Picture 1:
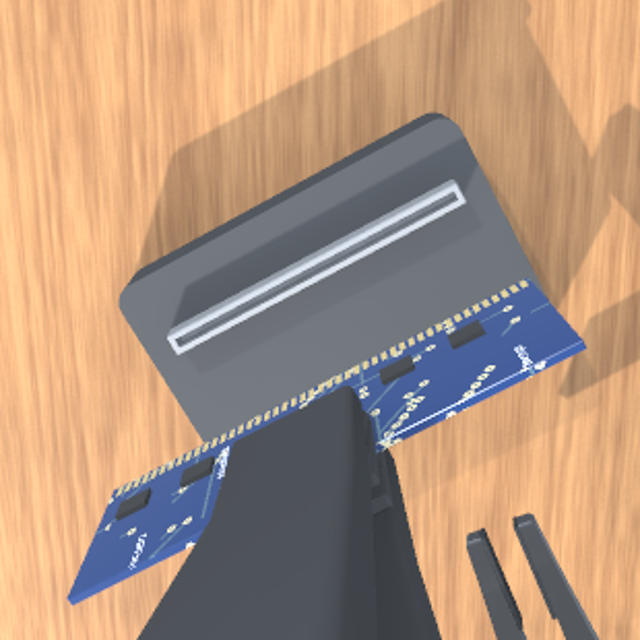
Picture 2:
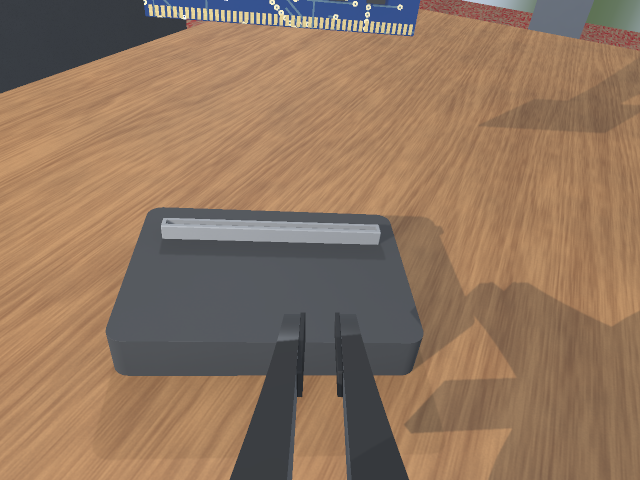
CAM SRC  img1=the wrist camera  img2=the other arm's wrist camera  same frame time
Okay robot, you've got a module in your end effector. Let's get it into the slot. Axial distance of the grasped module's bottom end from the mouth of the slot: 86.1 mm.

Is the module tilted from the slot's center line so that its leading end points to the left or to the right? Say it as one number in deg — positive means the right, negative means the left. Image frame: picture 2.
0
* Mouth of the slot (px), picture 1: (313, 271)
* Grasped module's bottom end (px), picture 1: (316, 389)
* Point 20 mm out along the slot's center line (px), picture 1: (313, 291)
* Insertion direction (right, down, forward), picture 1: [0.00, -0.22, 0.98]
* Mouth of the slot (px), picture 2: (273, 225)
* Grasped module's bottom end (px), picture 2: (283, 26)
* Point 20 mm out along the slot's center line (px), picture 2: (275, 187)
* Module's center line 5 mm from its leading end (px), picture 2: (283, 11)
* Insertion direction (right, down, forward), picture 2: [-0.09, 0.79, 0.60]
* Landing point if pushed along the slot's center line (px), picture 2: (275, 225)
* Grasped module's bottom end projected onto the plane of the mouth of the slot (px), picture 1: (315, 270)
